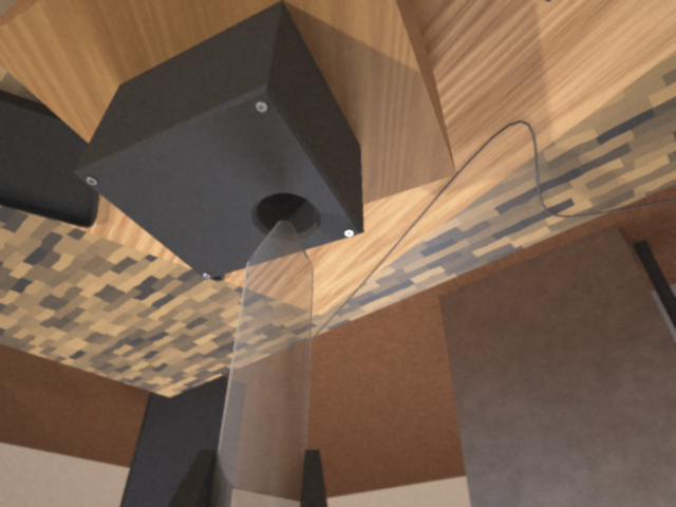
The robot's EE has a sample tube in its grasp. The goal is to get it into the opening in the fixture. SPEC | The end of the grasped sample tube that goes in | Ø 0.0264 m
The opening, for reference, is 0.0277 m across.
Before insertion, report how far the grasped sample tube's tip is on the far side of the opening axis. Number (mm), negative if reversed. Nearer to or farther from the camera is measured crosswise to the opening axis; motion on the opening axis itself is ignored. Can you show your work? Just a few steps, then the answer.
Tip at [284, 225], opening at [286, 218]
Gap along the axis ≈ 10.7 mm
Pushed straight in, it lands at [286, 207]
Its miss has a component of 11.0 px nearer to the camera
Scale that way ≈ 1.52 px/mm
Offset = 11.0 / 1.52 = 7.2 mm
Answer: -7.2
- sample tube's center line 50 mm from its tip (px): [274, 328]
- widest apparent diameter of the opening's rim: 61 px
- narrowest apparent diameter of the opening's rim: 41 px
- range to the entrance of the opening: 20.8 cm
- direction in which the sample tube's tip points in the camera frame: [0.00, -0.79, 0.61]
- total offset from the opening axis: 7.2 mm
